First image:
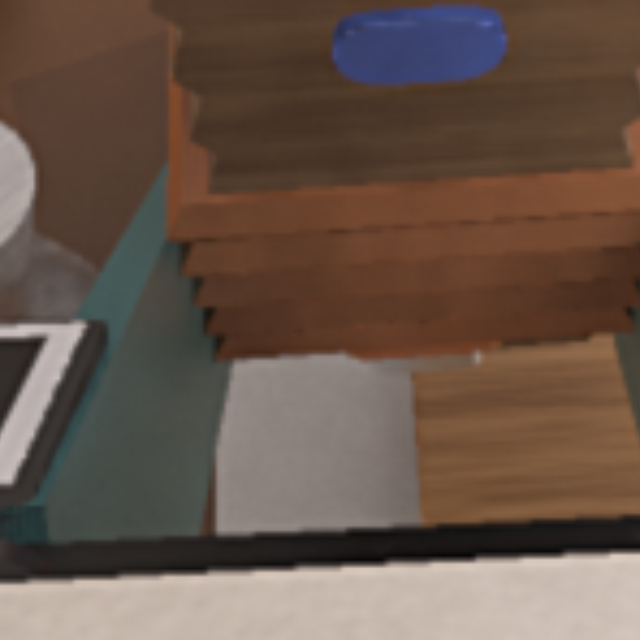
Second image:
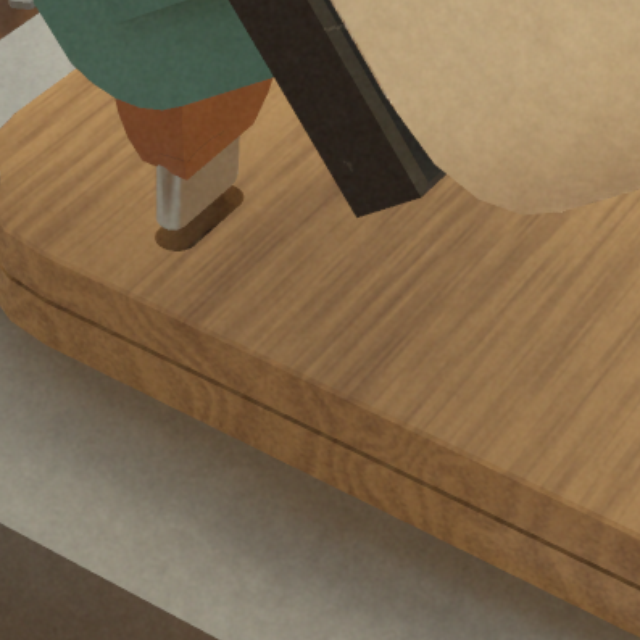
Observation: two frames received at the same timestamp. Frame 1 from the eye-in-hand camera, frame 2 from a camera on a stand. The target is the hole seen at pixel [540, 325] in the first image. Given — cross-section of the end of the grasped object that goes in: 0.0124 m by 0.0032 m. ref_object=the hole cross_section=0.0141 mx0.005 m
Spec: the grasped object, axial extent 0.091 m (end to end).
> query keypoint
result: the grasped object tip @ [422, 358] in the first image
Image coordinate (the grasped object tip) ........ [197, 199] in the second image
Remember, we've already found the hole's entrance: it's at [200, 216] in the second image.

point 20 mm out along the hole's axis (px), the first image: [551, 252]
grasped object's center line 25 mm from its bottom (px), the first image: [419, 256]
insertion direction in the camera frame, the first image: [-0.02, 0.47, 0.88]
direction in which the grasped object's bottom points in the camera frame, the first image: [-0.03, 0.47, 0.88]
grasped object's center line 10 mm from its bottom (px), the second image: [199, 120]
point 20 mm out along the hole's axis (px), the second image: [203, 73]
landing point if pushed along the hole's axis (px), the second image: [194, 316]
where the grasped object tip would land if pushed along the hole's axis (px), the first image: [424, 409]
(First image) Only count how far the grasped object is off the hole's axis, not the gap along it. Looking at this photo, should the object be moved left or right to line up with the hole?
It should be moved right.
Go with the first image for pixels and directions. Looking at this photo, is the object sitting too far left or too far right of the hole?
It's sitting too far left.
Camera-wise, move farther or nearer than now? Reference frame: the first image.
Farther
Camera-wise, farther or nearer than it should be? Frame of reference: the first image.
Nearer
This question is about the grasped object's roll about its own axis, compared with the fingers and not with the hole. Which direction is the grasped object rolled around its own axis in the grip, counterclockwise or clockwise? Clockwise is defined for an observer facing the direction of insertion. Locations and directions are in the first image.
counterclockwise
